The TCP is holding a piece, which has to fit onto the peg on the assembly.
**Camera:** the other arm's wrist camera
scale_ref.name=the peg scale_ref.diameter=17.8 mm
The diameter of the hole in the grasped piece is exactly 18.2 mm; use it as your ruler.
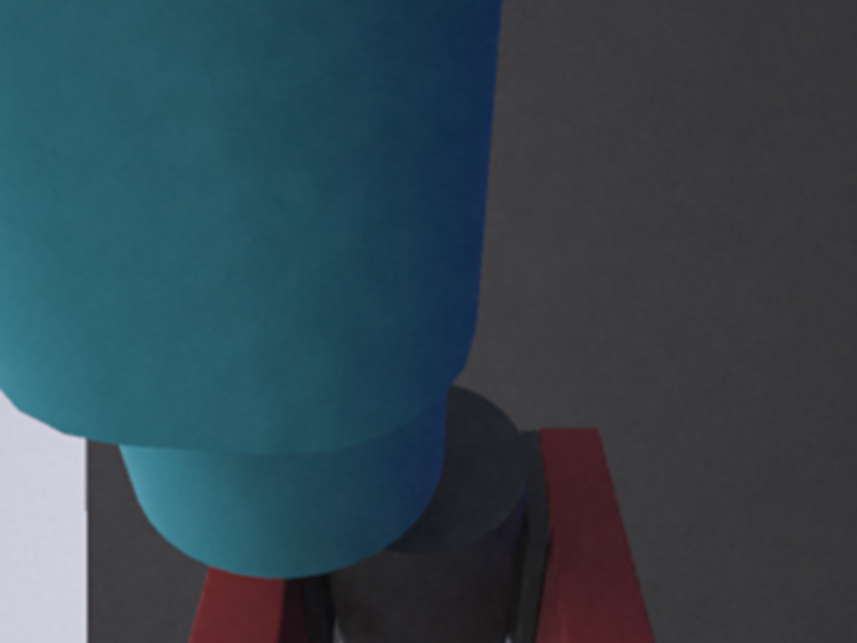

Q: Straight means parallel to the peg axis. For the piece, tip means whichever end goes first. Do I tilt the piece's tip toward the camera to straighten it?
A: No.

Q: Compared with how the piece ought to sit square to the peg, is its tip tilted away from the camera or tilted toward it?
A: Toward it

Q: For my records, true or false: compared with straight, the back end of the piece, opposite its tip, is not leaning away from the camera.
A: False

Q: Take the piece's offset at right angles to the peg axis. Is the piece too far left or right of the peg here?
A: left

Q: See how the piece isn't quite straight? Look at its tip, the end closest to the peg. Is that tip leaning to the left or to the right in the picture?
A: Left
